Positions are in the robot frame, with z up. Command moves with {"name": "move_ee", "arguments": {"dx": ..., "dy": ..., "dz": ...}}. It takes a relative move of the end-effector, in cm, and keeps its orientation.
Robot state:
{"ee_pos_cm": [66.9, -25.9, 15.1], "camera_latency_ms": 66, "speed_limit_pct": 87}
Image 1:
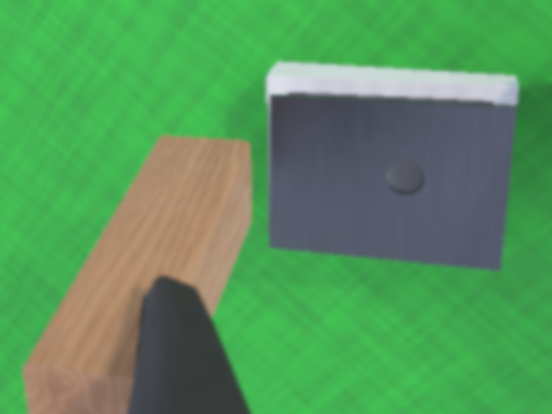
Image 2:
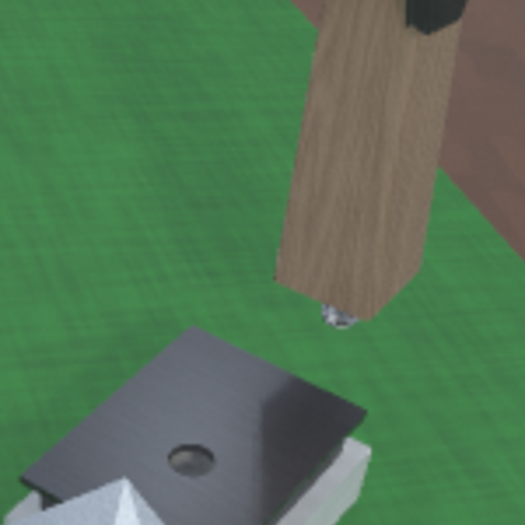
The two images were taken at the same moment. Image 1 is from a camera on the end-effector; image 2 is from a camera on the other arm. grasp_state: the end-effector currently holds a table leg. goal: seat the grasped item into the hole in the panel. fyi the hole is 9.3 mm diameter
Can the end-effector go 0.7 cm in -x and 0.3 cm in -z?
{"name": "move_ee", "arguments": {"dx": -0.7, "dy": 0.0, "dz": -0.3}}
